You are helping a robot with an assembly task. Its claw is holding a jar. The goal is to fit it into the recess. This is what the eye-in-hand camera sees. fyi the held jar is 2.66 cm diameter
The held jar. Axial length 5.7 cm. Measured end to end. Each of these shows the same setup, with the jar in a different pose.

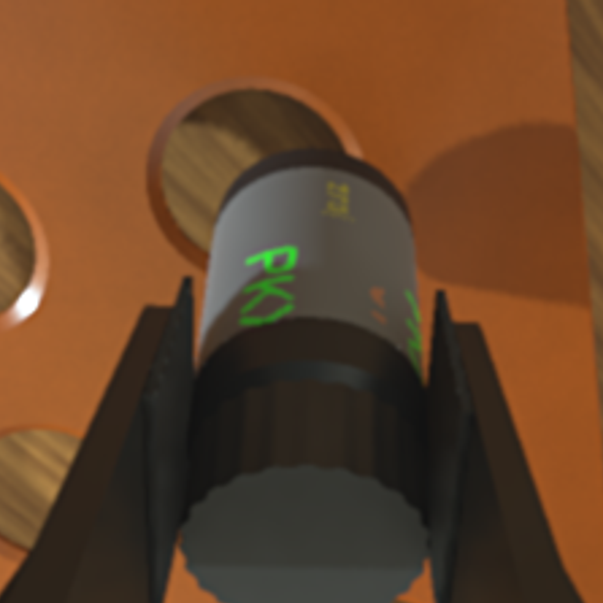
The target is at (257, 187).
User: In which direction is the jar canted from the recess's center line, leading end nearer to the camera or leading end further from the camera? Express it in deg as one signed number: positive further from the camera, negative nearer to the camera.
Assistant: -11

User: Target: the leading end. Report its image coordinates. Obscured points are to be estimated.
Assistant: (315, 227)

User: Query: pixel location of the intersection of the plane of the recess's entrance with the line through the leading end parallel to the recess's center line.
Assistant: (316, 191)

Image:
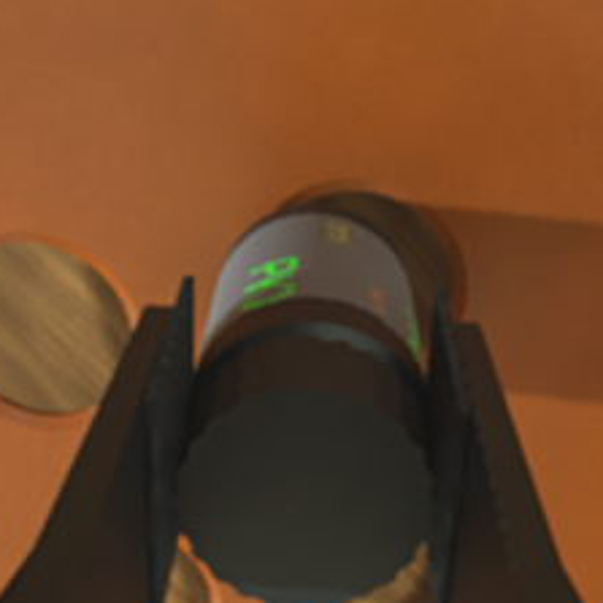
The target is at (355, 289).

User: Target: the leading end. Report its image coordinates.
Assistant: (315, 291)

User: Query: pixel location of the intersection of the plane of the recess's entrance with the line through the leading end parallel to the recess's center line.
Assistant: (317, 285)

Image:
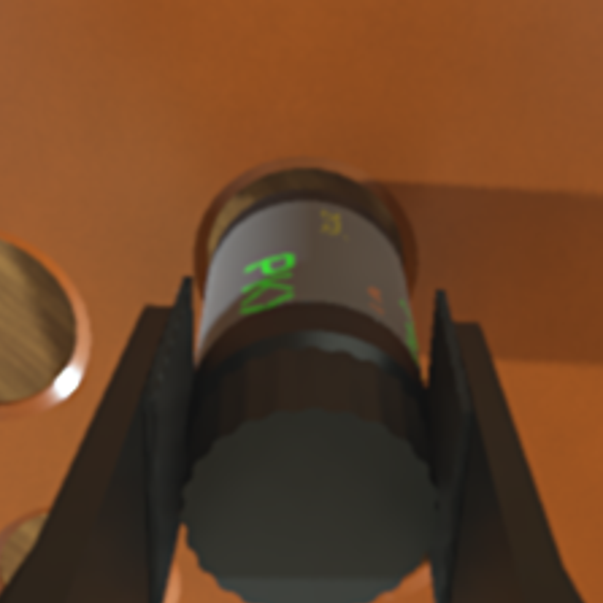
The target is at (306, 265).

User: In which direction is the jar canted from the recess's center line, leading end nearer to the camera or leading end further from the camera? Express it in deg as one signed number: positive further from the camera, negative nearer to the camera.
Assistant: 0

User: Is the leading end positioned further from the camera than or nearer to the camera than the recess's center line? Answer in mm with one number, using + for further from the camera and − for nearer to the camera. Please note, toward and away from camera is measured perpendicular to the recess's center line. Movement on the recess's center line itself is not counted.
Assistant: 0

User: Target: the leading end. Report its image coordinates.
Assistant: (306, 274)

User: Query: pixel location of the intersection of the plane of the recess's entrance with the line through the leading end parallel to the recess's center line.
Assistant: (306, 266)

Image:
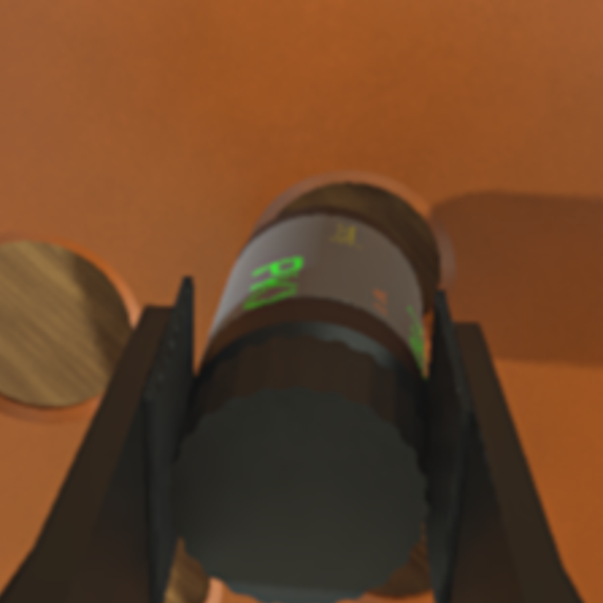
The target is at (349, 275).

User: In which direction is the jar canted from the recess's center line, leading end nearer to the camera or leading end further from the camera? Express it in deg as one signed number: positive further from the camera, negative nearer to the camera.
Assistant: 0

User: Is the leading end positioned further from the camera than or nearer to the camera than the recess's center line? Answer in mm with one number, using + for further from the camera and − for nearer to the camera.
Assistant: -1

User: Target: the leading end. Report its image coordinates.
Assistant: (326, 293)

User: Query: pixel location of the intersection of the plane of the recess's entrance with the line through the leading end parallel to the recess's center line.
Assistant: (326, 266)

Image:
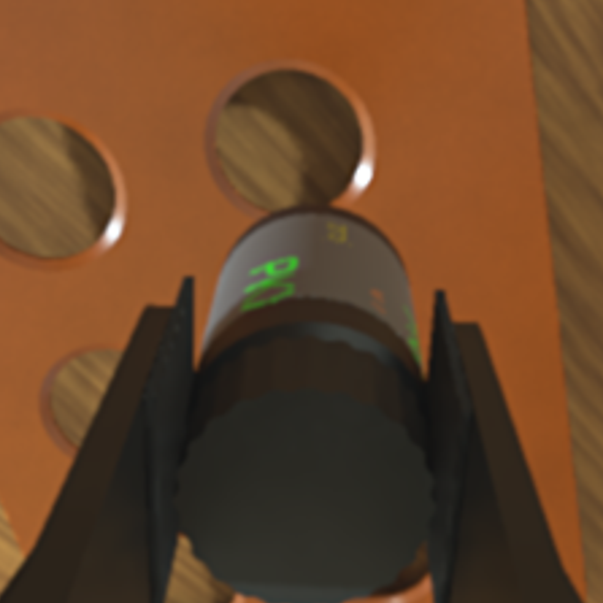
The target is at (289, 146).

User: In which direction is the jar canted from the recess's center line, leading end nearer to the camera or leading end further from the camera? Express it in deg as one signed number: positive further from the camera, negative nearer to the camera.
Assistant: 2

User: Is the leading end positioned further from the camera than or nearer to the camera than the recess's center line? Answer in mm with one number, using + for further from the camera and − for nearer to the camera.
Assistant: 2

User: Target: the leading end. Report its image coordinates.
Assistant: (315, 291)

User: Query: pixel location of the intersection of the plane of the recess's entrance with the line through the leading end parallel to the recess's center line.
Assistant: (320, 161)

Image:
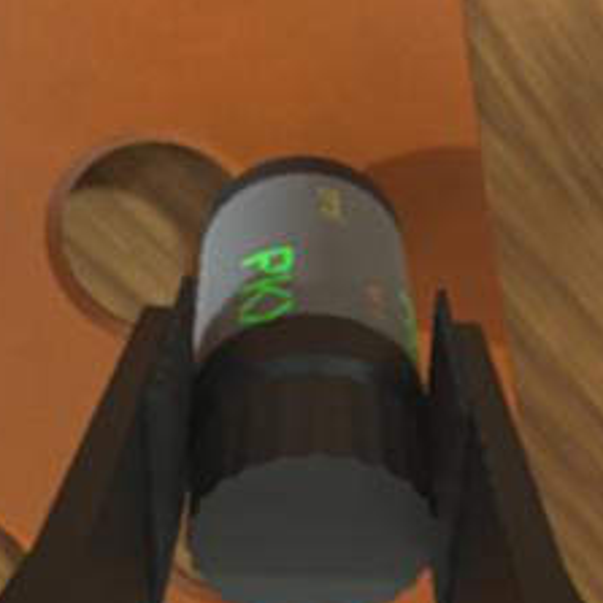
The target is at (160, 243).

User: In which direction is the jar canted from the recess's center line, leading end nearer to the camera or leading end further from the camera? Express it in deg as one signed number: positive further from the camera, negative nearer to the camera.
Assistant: -15

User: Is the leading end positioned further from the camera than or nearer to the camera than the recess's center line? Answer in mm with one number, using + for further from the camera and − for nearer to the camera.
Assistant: -6

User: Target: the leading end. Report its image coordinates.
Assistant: (303, 236)

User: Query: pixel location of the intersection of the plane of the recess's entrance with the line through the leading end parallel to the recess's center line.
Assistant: (302, 224)

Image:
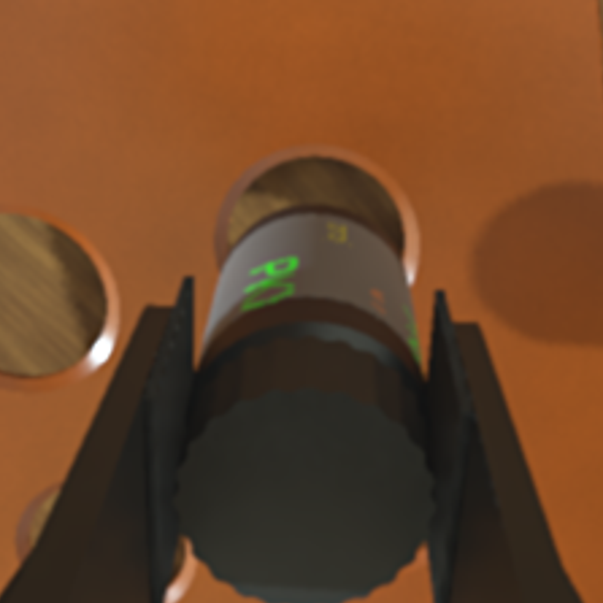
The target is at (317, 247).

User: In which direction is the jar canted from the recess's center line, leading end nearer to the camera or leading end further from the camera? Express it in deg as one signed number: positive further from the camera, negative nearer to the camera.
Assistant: 0

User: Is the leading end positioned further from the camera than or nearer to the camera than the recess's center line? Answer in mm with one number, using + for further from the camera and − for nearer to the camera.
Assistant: 0

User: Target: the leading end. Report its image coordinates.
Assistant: (315, 291)

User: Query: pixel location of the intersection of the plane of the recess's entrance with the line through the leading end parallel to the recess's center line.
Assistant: (317, 247)

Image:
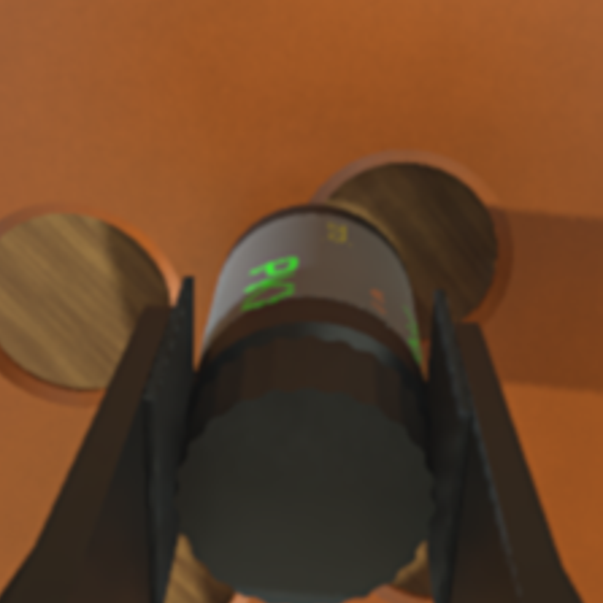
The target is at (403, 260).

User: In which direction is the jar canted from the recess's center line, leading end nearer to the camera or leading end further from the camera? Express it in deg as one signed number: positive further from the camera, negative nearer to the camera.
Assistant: 0

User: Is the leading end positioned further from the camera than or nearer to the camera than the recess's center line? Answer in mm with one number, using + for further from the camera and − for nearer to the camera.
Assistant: 2

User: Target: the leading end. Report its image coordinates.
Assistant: (315, 291)

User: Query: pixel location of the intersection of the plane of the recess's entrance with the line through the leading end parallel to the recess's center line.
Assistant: (315, 279)
